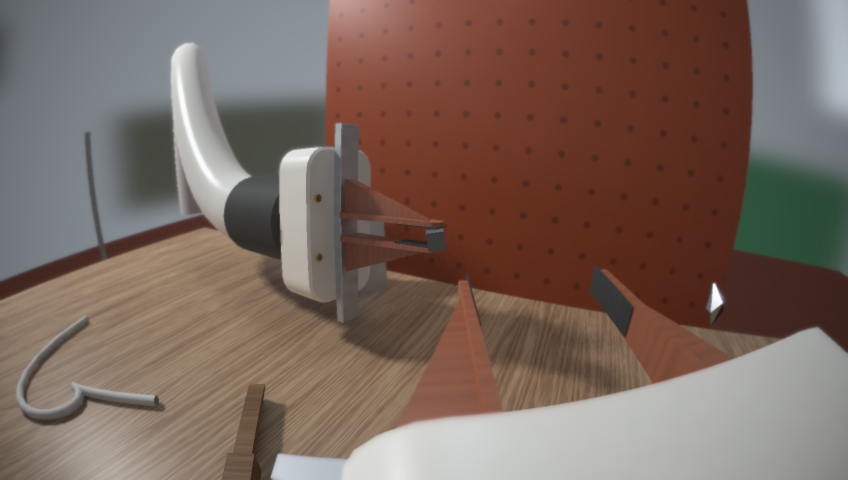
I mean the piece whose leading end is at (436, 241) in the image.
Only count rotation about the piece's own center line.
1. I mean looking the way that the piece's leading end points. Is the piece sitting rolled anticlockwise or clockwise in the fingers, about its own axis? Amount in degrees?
9° clockwise
